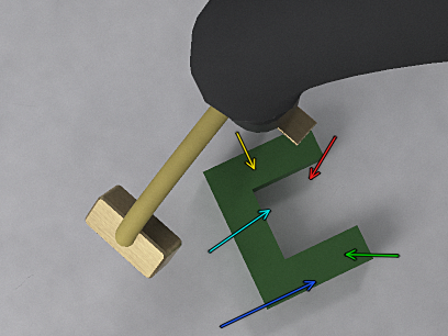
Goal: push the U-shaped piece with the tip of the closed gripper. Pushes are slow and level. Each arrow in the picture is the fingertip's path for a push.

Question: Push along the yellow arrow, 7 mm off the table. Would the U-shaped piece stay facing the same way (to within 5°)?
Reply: Yes
